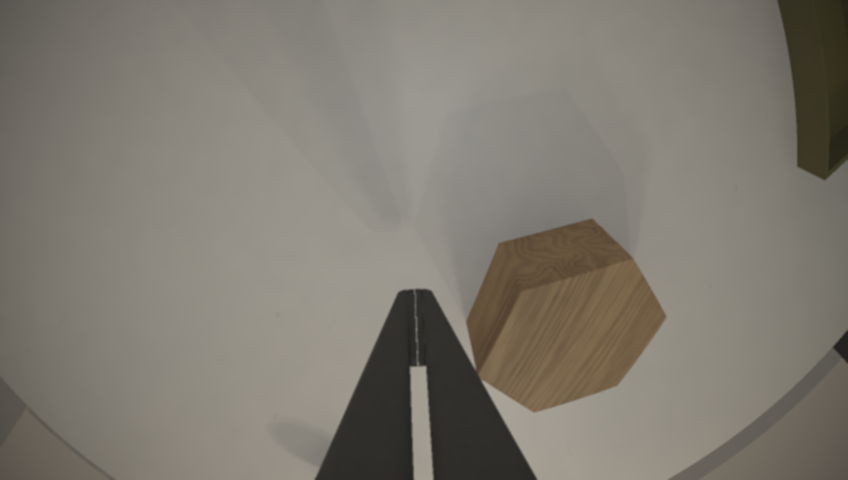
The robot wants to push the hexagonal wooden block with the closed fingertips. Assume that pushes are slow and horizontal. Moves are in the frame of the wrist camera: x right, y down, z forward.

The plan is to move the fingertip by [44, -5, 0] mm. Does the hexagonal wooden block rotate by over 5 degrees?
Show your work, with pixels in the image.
The push goes from [414, 293] to [529, 279].
In the image, it goes mostly right.
The center of mass is at [565, 321].
The push's line passes above the center of mass.
Pushing right, above the center of mass, turns it clockwise.
Answer: Yes
